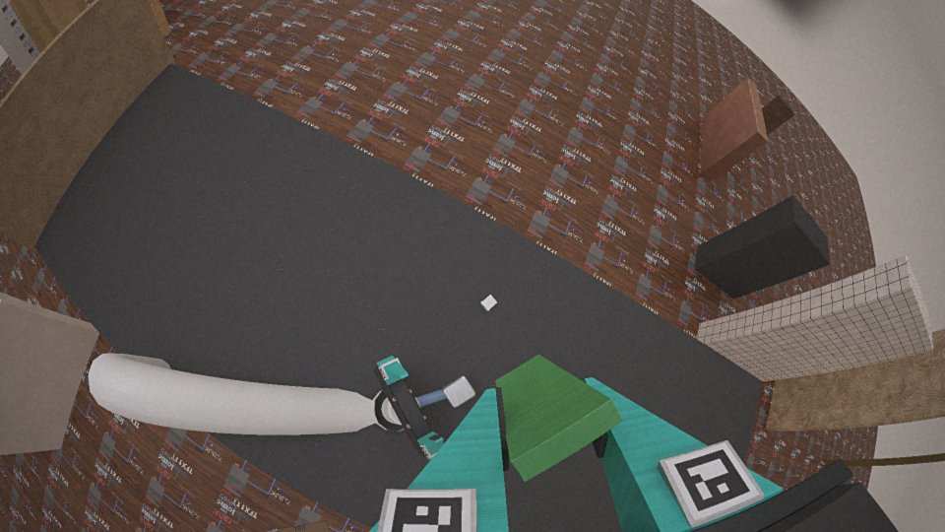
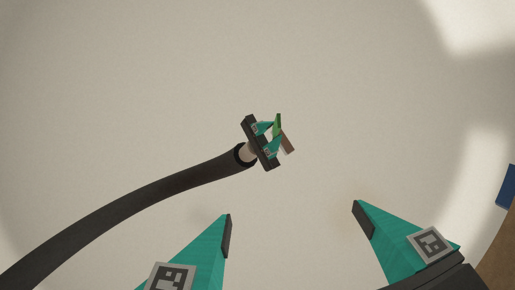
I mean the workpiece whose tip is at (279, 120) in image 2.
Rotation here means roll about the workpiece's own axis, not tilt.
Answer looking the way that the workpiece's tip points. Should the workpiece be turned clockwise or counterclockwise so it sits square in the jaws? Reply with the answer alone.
clockwise
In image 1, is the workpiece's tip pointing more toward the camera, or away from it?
away
